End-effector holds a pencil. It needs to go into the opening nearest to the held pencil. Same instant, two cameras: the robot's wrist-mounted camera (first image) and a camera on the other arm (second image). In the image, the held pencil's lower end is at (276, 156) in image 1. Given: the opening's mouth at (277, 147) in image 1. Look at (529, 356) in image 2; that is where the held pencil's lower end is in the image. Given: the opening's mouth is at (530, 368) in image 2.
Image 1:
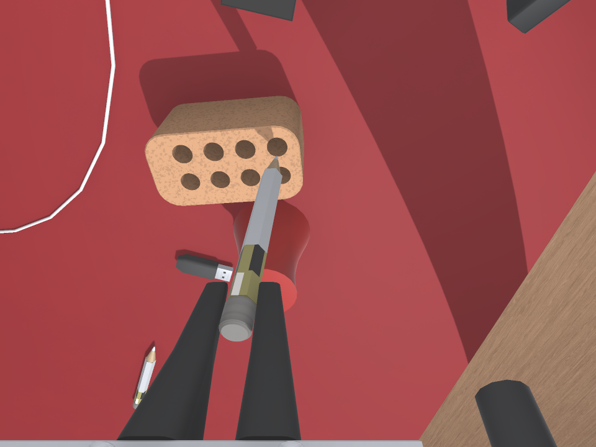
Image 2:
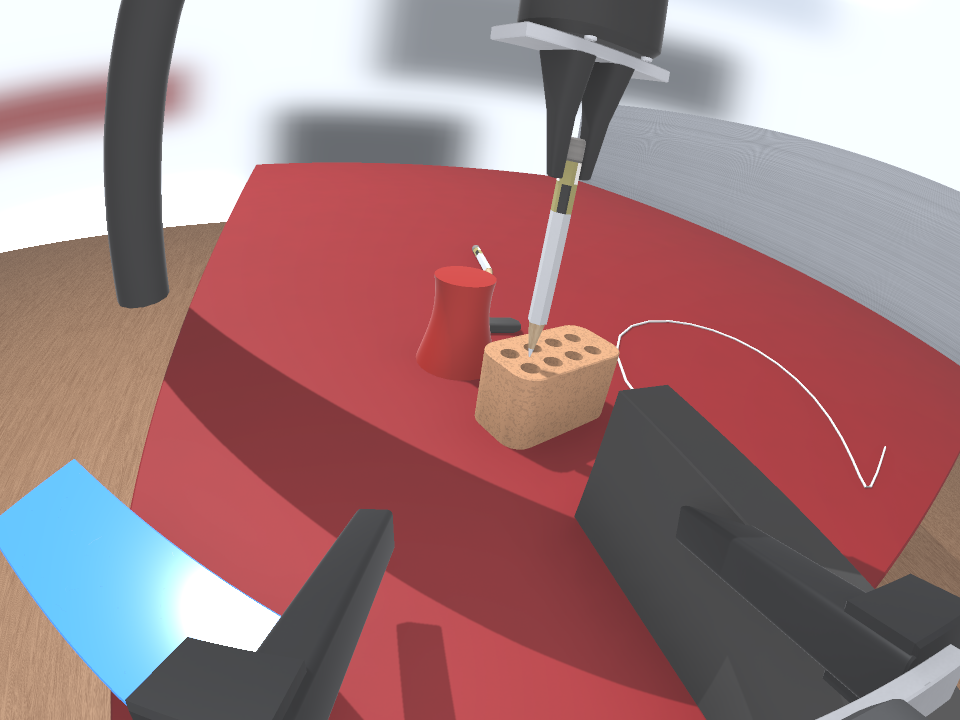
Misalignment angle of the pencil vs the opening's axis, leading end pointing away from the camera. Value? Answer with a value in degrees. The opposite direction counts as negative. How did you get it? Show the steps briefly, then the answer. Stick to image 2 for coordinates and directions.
If it were straight, the pencil would be seen about 63° from end-on
It's seen about 65° from end-on
Its back end leans 65 - 63 = 2° farther from the camera, so its leading end points closer to the camera
Answer: -2
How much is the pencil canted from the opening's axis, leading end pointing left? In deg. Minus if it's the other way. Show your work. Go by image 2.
Leading end at (529, 356)
50 mm back along its center line: (550, 262)
If it were straight, that would be at (547, 263)
The difference has a component of 2.5 px right
At about 2.14 px/mm, that's 2.5 / 2.14 = 1.2 mm
Its back end leans asin(1.2 / 50) = 1° that way, so its leading end points left
Answer: 1
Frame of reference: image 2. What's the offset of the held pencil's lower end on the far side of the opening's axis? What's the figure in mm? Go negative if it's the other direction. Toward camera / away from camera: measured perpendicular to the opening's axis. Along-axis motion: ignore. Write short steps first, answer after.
Image 2: leading end at (529, 356), opening at (530, 368)
Image 1: leading end at (276, 156), opening at (277, 147)
Let g be the gap along the axis, d the offset away from image 2's camera, and s the offset to the right in image 2
s ≈ -1.8 mm
In image 2 it looks 5.7 mm out along the axis: 0.88 g + 0.48 d = 5.7
In image 1 it looks 0.5 mm across the axis (right is positive): -0.53 d - 0.85 s = 0.5
Solving: g = 5.4 mm, d = 1.9 mm
Answer: 1.9
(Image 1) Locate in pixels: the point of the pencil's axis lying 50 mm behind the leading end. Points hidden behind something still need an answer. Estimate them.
(262, 214)
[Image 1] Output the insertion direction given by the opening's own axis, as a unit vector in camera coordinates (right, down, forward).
[0.02, -0.60, 0.80]
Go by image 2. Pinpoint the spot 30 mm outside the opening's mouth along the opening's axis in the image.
(541, 314)
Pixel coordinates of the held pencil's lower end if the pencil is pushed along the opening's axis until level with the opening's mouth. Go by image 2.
(527, 365)
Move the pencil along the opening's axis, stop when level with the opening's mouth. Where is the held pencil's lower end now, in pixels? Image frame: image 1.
(277, 152)
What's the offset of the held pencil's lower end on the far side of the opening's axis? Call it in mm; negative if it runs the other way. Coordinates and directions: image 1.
2.7
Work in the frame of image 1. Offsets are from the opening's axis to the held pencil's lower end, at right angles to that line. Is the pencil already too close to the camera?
No
